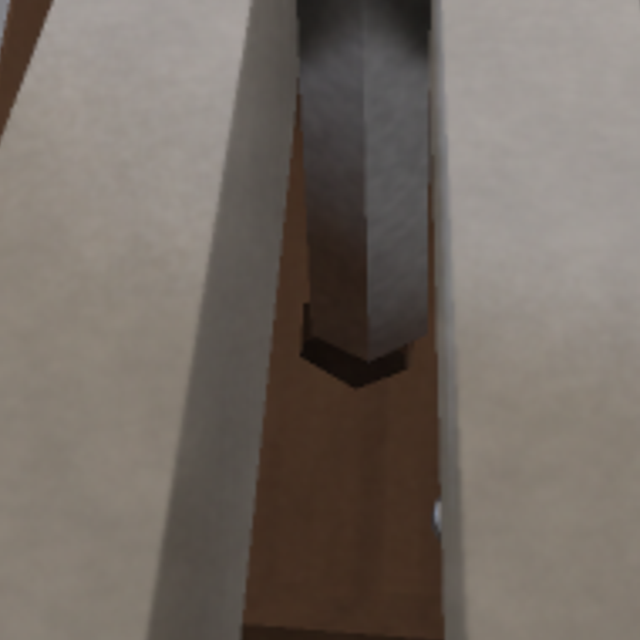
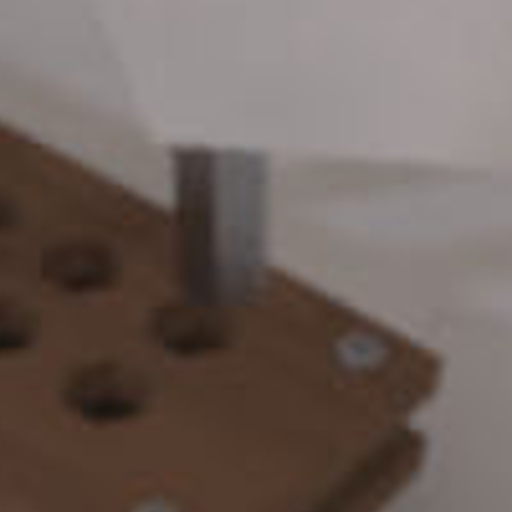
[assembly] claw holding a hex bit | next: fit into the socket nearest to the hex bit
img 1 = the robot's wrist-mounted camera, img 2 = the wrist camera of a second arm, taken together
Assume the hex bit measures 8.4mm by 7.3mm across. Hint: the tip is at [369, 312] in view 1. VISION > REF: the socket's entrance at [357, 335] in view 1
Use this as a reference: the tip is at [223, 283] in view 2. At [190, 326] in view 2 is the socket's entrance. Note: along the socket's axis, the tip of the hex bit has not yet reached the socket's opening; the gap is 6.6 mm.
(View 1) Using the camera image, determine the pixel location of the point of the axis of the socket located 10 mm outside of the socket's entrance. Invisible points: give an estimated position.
[375, 242]
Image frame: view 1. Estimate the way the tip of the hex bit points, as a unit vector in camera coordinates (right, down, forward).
[0.00, 0.73, 0.68]
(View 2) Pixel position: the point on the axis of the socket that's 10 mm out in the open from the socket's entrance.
[197, 238]
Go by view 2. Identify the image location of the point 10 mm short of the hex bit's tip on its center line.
[221, 197]
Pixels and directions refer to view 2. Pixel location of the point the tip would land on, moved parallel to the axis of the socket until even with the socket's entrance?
[217, 340]
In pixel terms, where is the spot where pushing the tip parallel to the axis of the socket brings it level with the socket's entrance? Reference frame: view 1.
[357, 372]
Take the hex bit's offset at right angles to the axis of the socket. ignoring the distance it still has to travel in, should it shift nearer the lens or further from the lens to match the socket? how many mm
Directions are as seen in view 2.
further from the lens, 2 mm
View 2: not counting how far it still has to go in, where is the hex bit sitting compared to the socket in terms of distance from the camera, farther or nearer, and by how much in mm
nearer, 2 mm
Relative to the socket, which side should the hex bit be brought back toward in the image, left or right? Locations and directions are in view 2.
Left
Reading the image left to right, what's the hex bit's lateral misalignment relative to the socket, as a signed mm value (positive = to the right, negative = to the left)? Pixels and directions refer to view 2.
+2 mm
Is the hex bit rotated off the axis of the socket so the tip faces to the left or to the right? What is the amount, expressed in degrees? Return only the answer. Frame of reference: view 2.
Right, 4°
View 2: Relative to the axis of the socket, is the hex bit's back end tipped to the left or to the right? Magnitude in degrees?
Left, 4°
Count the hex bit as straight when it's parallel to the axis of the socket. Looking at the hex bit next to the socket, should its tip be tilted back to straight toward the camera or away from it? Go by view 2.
Its tip should be tilted back toward the camera.
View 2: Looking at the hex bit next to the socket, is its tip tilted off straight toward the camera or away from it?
Its tip is tilted off away from the camera.
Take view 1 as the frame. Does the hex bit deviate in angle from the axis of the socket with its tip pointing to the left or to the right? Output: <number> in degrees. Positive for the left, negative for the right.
-7
